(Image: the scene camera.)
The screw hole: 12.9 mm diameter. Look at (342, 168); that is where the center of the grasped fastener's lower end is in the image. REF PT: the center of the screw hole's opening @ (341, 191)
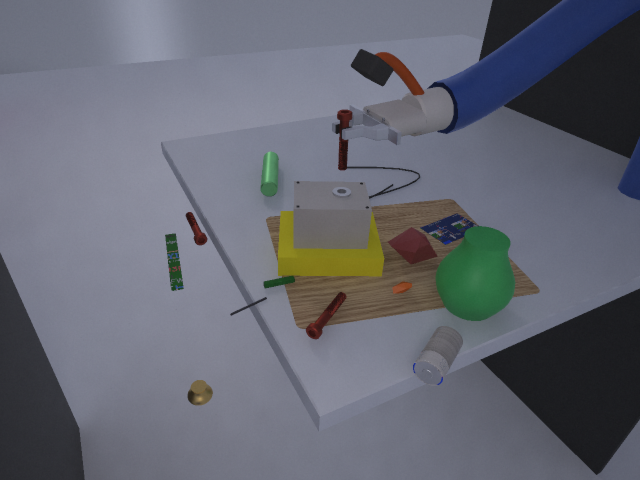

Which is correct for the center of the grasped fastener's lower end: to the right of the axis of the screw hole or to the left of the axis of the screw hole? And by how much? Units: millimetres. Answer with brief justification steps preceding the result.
Tip at (342, 168), screw hole at (341, 191)
Gap along the axis ≈ 34.5 mm
Pushed straight in, it lands at (340, 191)
Its miss has a component of 1.0 px to the left
Scale that way ≈ 0.74 px/mm
Offset = 1.0 / 0.74 = 1.4 mm
Answer: 1.4 mm left
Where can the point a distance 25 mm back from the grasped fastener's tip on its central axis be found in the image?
(343, 151)
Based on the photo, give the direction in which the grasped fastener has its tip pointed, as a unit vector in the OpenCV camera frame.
[0.00, 0.81, 0.59]
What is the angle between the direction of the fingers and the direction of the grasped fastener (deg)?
90
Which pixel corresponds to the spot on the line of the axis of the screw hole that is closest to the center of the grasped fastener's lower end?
(343, 168)
